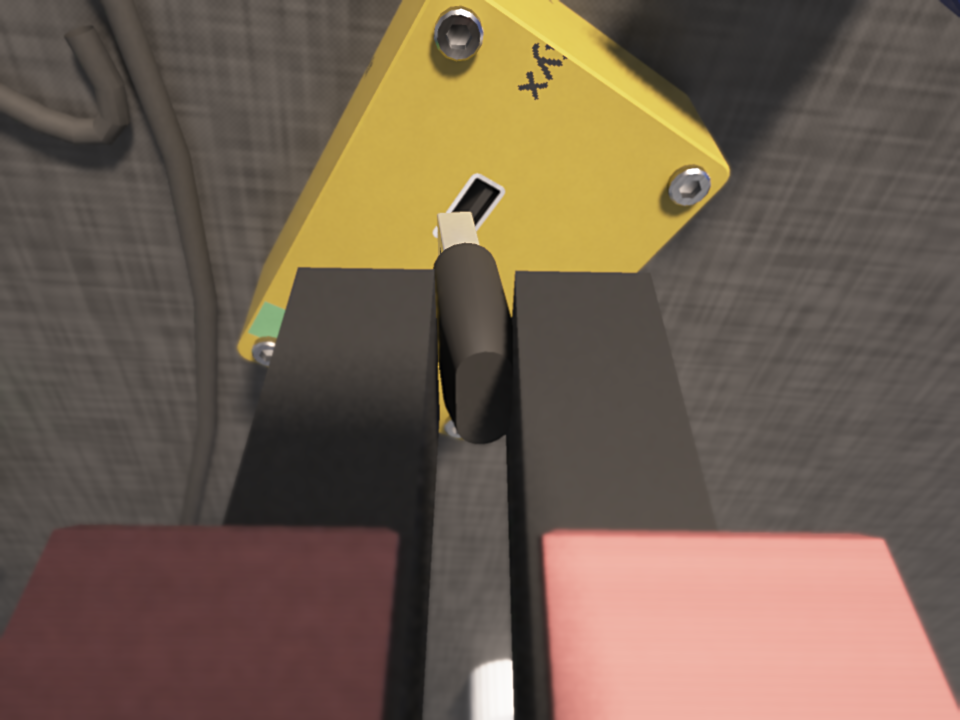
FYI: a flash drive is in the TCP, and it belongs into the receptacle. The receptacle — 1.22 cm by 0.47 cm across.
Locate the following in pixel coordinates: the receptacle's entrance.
(468, 212)

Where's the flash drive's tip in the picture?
(454, 252)

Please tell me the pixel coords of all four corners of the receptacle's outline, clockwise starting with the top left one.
(476, 176), (501, 190), (460, 246), (436, 233)

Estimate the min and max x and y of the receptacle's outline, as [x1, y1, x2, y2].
[436, 176, 501, 246]

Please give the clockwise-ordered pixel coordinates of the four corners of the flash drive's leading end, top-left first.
(436, 212), (471, 210), (471, 289), (439, 291)

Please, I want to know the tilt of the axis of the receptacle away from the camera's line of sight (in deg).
33 deg

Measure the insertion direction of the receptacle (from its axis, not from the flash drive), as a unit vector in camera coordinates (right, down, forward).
[-0.03, -0.70, 0.71]

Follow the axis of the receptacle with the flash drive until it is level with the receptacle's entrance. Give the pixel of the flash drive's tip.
(454, 180)

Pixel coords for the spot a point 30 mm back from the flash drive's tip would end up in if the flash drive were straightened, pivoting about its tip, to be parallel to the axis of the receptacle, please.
(455, 423)

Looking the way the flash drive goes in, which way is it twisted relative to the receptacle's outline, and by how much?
Counterclockwise, 32°

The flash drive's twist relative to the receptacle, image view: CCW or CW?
CCW

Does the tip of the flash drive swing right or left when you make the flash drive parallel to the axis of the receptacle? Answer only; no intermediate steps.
Right

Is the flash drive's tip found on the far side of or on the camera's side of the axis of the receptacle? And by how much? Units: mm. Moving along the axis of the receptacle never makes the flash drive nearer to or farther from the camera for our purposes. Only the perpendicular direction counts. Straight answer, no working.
Camera's side, 6 mm

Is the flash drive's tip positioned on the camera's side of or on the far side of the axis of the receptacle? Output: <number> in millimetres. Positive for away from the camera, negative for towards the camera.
-6

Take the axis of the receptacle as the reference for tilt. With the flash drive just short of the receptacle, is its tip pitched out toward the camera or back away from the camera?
Back away from the camera

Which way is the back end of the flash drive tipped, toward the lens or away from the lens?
Toward the lens

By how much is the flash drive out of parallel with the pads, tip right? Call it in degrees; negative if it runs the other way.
-7

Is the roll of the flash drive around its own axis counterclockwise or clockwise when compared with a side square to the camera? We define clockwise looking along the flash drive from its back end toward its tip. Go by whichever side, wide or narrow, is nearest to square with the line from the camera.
Clockwise
